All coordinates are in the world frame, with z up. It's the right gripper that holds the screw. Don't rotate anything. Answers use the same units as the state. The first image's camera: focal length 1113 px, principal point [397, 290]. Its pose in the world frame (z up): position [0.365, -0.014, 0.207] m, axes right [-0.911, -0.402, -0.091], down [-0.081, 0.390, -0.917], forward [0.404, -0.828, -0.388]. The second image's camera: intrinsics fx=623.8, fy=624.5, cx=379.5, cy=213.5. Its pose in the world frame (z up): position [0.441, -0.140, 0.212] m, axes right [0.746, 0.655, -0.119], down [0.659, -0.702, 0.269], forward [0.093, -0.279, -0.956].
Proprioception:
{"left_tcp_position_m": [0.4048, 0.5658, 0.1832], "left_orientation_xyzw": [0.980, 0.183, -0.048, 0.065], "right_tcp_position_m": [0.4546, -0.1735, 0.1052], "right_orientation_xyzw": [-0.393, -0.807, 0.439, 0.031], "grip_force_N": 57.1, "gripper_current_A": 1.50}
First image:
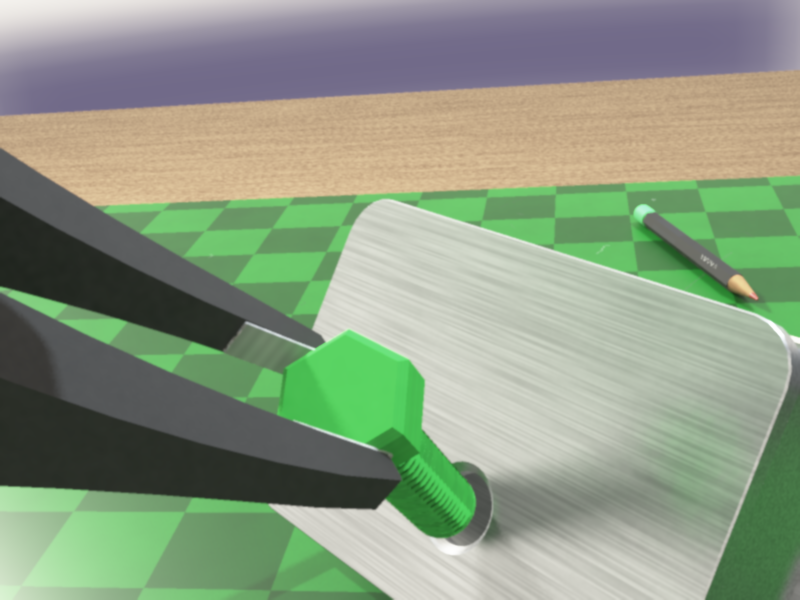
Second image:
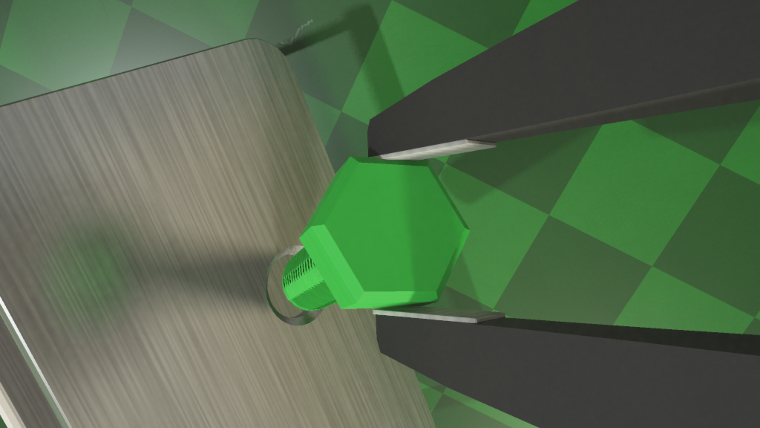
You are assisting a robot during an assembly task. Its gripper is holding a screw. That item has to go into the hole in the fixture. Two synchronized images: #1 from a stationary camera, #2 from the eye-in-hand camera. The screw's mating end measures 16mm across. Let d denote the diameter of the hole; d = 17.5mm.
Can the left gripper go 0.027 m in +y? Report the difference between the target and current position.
[0.0000, 0.0270, 0.0000]

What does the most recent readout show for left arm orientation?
[0.980, 0.183, -0.048, 0.065]

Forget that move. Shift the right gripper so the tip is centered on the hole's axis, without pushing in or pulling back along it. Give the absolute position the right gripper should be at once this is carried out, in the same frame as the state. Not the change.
[0.4555, -0.1740, 0.1052]
